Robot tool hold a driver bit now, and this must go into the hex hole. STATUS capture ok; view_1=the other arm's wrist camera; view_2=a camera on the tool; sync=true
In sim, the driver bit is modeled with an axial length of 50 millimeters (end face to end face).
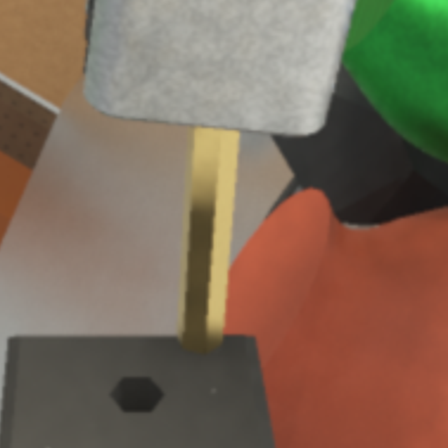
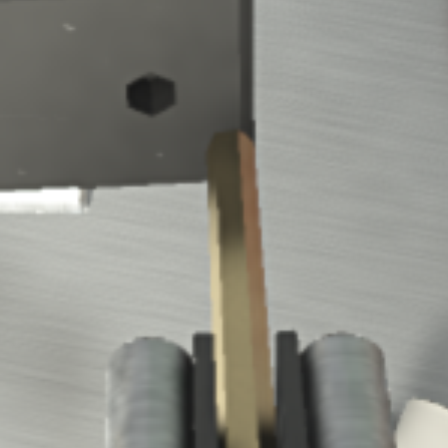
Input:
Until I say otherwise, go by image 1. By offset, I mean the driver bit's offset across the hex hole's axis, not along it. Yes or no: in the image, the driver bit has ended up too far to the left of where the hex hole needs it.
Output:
No
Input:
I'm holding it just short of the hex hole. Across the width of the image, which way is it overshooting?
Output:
To the right.
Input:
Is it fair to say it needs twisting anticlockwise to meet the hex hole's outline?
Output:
Yes
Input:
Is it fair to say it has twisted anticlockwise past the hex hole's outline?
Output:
No
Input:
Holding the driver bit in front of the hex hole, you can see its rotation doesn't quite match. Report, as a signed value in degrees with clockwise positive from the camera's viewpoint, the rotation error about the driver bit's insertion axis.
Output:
+20 degrees
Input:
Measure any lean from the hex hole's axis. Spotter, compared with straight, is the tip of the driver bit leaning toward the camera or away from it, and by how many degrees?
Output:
Away from the camera, 2°
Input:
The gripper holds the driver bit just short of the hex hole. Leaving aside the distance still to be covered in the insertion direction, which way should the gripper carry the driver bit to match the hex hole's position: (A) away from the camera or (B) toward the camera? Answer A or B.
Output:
B
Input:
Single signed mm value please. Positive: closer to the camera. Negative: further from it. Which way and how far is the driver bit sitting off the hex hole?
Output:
-8.0
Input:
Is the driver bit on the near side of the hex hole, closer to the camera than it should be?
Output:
No
